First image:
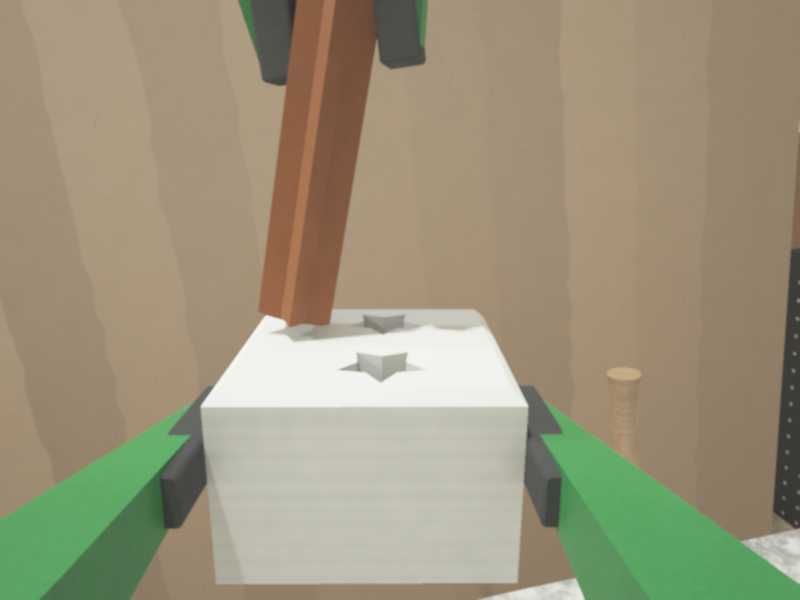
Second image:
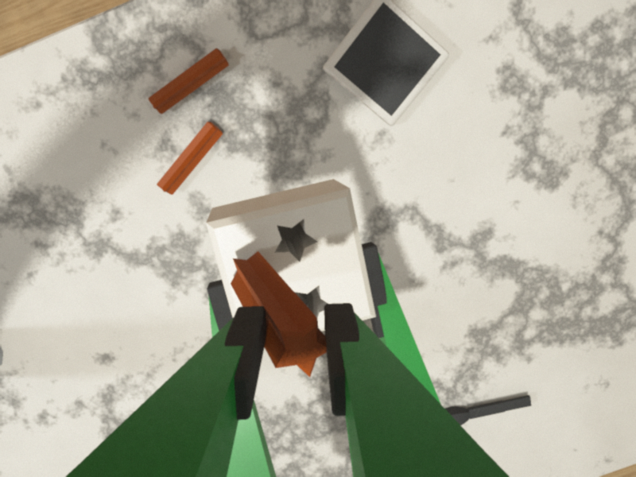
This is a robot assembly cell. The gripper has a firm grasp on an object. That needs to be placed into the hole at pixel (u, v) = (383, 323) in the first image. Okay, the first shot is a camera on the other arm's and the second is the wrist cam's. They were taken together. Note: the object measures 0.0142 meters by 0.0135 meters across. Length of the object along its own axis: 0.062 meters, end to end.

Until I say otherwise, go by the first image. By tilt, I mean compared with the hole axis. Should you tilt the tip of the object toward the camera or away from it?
toward

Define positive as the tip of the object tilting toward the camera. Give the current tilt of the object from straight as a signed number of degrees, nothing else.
-4

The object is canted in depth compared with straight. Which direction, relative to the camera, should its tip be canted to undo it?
Toward the camera

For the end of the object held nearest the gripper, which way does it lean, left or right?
right

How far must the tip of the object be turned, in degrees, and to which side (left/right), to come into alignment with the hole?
10 degrees, right

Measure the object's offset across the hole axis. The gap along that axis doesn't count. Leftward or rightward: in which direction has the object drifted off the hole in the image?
Leftward

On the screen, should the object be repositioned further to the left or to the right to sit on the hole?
It should be repositioned further to the right.

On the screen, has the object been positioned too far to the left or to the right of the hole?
It has been positioned too far to the left.

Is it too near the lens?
Yes

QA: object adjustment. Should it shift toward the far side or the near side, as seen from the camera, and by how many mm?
Far side, 4.1 mm

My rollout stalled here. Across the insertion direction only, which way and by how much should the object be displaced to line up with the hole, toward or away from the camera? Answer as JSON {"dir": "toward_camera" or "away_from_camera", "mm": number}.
{"dir": "away_from_camera", "mm": 4.1}
